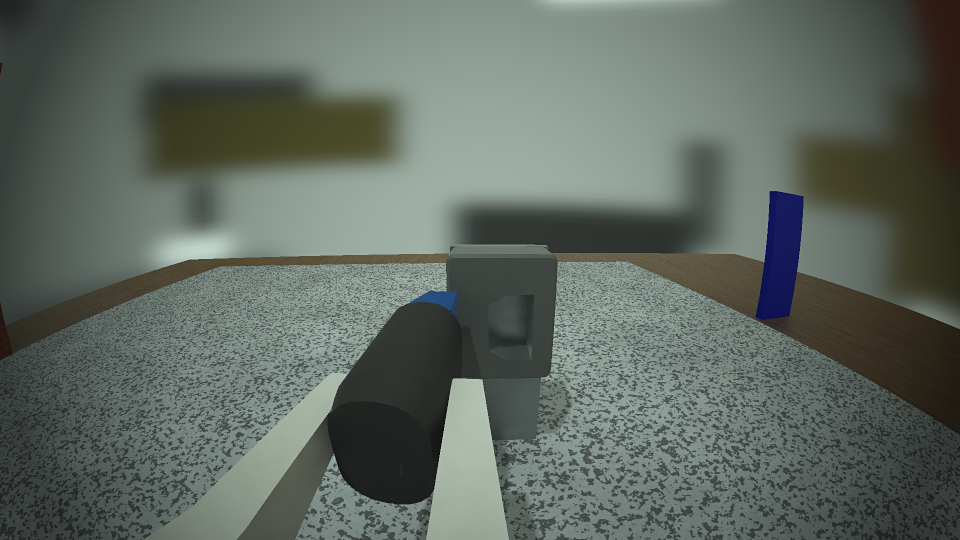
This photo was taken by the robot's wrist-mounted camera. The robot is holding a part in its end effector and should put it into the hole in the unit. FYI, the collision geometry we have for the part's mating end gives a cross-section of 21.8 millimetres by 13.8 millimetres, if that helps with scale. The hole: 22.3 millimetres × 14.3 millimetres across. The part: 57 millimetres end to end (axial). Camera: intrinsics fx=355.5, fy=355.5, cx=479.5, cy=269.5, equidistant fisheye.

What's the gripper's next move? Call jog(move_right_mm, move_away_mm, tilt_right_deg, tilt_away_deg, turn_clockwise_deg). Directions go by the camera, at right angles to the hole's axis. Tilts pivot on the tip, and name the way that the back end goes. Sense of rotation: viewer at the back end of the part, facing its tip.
jog(23.3, 2.2, 2, -1, 0)
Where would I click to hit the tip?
(435, 325)
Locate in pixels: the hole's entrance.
(510, 328)
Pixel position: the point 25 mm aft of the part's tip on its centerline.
(418, 365)
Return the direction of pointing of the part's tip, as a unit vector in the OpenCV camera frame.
[0.04, -0.23, 0.97]
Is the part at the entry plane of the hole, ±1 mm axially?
No
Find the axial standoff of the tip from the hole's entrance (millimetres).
6.3
